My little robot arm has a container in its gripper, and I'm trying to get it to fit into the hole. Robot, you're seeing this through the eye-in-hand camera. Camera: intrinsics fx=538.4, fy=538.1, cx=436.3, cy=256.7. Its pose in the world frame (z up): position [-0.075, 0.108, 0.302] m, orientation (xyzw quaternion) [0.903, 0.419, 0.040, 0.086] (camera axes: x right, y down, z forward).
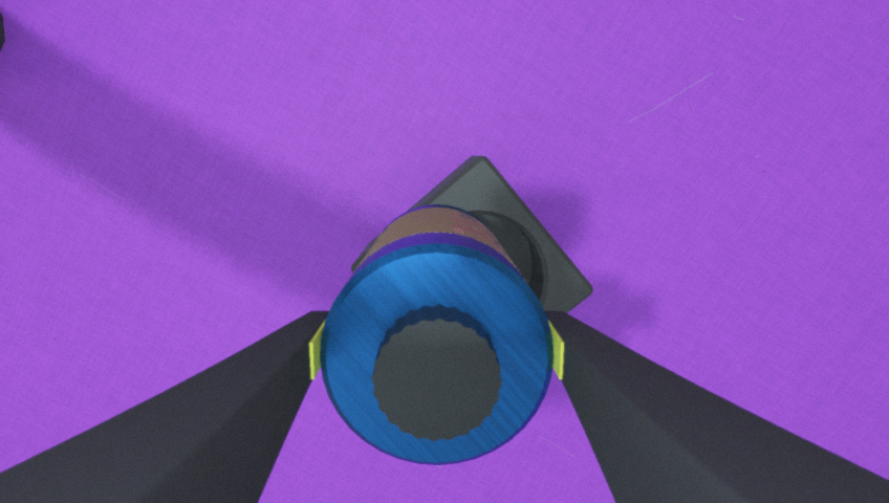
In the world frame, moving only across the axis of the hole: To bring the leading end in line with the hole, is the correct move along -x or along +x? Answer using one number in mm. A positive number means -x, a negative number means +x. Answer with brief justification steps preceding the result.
Move right ≈ 18.8 mm, along [0.65, 0.76, 0.00]
Move down in the image ≈ 6.8 mm, along [0.76, -0.65, 0.00]
x: 18.8 × 0.65 + 6.8 × 0.76 = 17.4 mm
So: -17.4

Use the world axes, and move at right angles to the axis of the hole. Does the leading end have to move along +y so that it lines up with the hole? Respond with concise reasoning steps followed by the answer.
Move right ≈ 18.8 mm, along [0.65, 0.76, 0.00]
Move down in the image ≈ 6.8 mm, along [0.76, -0.65, 0.00]
y: 18.8 × 0.76 + 6.8 × -0.65 = 9.9 mm
So: yes

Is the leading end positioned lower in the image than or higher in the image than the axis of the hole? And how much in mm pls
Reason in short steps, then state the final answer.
Leading end at (436, 270), hole at (477, 281)
Gap along the axis ≈ 7.0 mm
Pushed straight in, it lands at (436, 267)
Its miss has a component of 14.3 px up in the image
Scale that way ≈ 2.11 px/mm
Offset = 14.3 / 2.11 = 6.8 mm
So: 6.8 mm higher

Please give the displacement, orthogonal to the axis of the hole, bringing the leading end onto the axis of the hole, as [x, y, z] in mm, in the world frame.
[17.3, 9.9, 0.0]

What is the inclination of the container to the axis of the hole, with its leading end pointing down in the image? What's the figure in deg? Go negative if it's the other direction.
0

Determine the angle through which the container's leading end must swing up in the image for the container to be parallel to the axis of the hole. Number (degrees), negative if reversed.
0

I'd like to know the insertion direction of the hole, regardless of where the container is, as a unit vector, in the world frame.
[0.00, 0.00, -1.00]

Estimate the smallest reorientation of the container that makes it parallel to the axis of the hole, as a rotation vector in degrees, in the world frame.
[0, 0, 0]

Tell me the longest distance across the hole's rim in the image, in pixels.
134

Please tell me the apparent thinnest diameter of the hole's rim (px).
130

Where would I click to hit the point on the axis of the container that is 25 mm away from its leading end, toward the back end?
(436, 283)

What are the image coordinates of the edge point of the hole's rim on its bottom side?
(476, 345)

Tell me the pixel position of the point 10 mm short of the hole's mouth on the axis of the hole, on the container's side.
(478, 286)

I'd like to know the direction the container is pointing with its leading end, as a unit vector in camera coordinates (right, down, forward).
[0.00, -0.19, 0.98]

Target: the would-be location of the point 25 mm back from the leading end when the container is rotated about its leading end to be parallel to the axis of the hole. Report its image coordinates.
(436, 283)
